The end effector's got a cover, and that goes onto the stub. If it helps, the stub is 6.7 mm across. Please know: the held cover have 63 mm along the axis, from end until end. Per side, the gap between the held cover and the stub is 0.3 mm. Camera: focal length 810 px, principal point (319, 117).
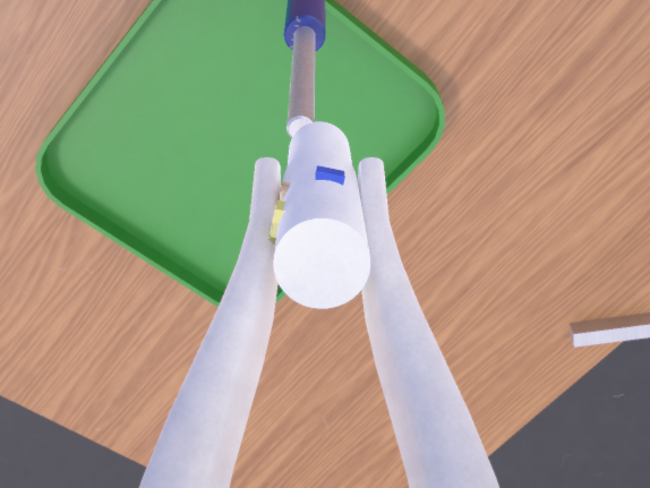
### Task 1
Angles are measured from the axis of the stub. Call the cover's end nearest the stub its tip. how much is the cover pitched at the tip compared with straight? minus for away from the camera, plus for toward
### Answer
-13°
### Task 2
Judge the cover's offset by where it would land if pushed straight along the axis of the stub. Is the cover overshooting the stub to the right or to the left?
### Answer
right
